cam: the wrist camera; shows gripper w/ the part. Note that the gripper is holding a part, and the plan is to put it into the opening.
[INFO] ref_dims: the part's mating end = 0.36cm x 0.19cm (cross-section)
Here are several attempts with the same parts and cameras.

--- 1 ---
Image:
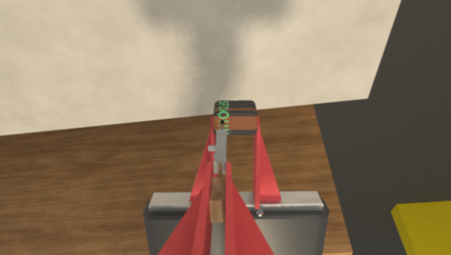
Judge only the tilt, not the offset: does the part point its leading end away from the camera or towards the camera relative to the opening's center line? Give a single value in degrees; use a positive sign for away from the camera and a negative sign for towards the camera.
0

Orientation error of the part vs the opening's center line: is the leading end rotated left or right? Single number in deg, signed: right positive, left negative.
0

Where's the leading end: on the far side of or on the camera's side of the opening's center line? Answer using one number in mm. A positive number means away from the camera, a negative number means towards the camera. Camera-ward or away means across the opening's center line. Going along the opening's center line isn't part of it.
0.0

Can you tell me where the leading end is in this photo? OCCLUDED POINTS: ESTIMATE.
(222, 127)

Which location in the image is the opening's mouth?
(222, 123)

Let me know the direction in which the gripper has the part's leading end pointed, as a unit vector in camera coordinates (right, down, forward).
[0.01, -0.43, 0.90]

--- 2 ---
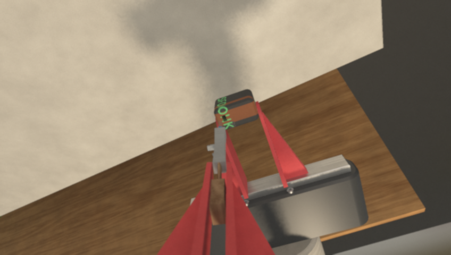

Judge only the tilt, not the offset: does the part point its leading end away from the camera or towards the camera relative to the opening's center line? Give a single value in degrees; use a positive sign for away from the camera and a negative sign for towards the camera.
-3

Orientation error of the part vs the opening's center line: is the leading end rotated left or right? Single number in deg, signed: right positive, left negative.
-1

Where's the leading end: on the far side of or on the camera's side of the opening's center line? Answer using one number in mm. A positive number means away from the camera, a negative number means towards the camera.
-4.1

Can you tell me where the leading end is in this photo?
(220, 123)

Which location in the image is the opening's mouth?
(224, 118)

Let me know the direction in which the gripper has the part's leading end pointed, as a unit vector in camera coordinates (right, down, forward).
[-0.01, -0.47, 0.88]

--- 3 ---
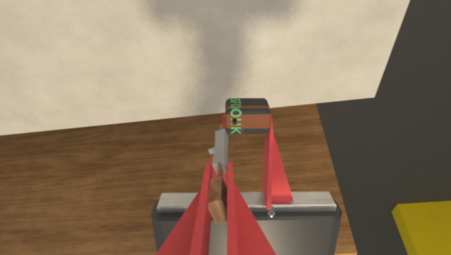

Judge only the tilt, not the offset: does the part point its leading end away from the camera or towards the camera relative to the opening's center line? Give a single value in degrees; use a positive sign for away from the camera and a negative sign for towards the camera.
0

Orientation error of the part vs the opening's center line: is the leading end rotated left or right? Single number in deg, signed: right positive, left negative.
0

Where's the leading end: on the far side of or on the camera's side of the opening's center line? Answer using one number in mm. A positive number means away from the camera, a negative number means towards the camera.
3.0

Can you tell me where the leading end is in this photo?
(222, 127)

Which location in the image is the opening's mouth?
(234, 121)

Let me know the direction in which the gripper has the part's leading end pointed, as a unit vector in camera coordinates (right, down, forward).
[0.01, -0.43, 0.90]

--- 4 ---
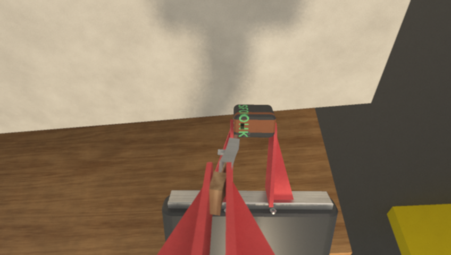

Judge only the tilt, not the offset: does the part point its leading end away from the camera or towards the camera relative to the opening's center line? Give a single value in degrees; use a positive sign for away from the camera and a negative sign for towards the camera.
9

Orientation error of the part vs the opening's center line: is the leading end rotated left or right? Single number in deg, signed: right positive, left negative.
7

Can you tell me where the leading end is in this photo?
(236, 137)

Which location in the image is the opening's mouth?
(242, 126)

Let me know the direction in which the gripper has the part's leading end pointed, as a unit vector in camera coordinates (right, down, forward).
[0.15, -0.29, 0.94]
